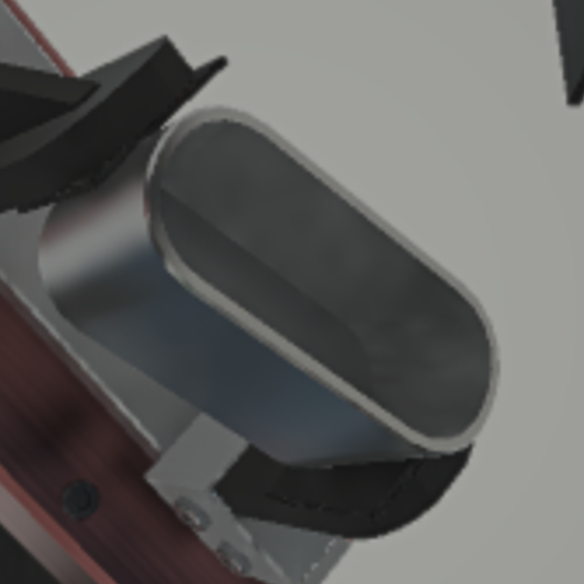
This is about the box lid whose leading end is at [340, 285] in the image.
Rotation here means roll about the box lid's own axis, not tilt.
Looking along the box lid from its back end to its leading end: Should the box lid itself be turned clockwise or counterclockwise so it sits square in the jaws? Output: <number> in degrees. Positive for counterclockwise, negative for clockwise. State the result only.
15
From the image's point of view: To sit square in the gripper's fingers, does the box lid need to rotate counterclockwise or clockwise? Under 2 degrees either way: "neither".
Clockwise
